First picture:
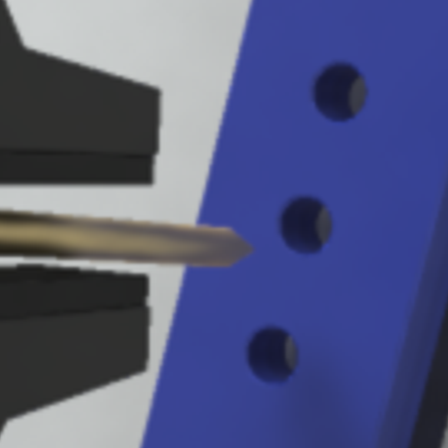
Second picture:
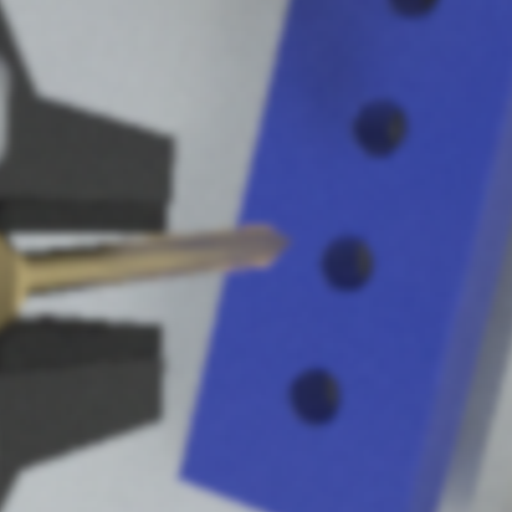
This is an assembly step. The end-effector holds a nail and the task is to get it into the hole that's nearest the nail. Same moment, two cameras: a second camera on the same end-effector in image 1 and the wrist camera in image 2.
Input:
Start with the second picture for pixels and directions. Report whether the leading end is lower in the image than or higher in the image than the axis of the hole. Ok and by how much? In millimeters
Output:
2 mm higher

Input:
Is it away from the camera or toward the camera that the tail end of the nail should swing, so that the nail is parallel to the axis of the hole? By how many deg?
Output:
0°

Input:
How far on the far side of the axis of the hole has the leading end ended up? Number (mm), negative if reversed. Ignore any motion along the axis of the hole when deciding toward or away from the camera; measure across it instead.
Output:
0

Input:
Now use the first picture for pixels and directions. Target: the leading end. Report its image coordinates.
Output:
[251, 249]

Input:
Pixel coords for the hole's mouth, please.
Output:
[303, 225]

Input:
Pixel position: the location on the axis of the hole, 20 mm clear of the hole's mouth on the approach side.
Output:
[192, 225]

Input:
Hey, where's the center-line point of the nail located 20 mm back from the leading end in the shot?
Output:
[128, 241]

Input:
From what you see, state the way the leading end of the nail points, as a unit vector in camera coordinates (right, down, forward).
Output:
[0.57, 0.06, 0.82]

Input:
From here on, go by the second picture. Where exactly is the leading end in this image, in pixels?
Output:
[289, 241]

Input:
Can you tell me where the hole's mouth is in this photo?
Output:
[345, 262]

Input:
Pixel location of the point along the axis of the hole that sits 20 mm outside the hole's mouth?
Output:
[235, 268]

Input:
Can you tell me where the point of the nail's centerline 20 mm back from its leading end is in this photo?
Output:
[167, 256]

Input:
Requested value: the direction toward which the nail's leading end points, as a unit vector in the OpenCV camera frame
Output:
[0.57, -0.06, 0.82]

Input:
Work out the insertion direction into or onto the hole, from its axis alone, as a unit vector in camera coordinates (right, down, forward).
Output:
[0.57, -0.02, 0.82]

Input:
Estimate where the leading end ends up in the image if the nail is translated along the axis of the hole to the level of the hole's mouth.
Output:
[343, 239]

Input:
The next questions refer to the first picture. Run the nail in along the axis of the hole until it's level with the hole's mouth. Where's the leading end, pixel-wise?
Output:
[306, 248]
